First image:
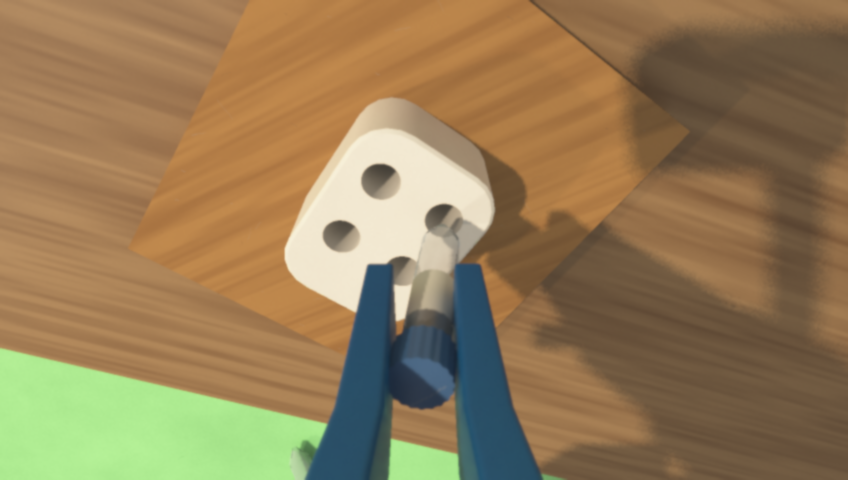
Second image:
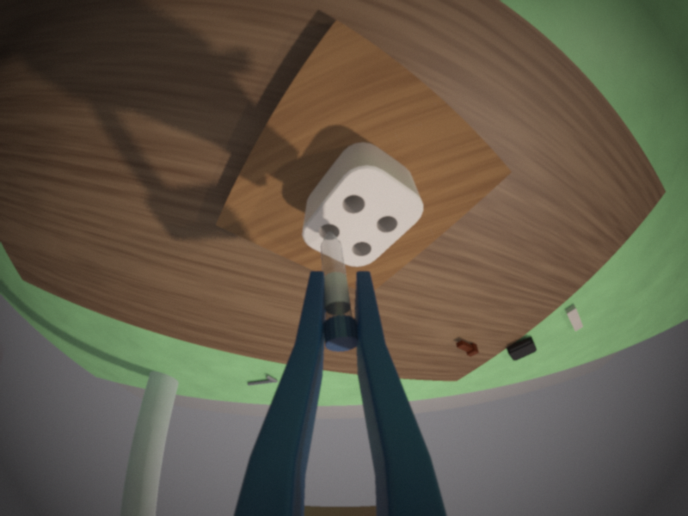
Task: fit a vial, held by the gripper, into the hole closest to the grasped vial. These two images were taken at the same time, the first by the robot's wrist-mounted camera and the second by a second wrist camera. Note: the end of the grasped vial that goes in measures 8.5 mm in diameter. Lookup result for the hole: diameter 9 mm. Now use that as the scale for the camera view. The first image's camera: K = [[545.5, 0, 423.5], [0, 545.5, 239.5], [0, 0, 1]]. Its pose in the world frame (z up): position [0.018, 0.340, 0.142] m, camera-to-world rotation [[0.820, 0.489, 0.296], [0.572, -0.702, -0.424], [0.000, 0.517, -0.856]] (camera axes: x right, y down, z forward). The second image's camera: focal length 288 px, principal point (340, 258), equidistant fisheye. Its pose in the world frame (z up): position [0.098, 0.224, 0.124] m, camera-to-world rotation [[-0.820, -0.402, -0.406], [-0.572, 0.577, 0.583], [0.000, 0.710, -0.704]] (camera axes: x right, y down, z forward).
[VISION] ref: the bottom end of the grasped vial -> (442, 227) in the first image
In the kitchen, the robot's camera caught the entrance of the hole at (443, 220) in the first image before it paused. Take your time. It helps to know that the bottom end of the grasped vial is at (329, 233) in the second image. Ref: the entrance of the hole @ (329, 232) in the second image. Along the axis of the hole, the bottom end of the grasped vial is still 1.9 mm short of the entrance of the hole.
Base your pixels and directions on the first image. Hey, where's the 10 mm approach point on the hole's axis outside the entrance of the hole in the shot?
(445, 243)
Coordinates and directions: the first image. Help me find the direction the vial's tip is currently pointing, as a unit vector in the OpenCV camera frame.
[0.10, -0.49, 0.87]
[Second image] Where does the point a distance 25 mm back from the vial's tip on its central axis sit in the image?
(334, 280)
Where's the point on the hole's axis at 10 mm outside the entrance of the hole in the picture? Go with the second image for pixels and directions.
(328, 248)
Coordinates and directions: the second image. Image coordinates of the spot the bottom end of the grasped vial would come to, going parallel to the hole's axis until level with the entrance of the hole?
(329, 230)
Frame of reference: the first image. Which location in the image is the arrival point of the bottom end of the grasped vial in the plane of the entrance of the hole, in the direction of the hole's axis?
(442, 223)
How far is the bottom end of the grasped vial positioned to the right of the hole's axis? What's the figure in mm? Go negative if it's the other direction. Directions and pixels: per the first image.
0
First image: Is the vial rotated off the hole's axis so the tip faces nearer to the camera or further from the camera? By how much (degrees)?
2.3° further
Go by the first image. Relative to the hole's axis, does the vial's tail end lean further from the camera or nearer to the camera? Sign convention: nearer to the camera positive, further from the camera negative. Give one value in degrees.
2.3
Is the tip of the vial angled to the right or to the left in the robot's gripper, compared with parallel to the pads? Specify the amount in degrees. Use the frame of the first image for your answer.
5.7° right
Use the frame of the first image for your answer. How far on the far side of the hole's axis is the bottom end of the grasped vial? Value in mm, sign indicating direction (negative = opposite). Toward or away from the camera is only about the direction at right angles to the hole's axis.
1
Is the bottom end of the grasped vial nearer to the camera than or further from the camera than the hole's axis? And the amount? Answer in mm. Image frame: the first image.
1 mm further
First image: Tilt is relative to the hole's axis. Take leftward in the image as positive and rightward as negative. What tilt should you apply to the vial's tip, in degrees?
5.6°
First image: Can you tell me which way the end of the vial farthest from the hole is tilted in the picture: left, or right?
Left
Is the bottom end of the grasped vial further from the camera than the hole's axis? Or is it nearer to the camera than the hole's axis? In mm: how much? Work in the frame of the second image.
1 mm nearer
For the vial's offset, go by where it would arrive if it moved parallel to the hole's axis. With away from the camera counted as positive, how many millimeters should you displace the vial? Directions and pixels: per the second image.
1 mm
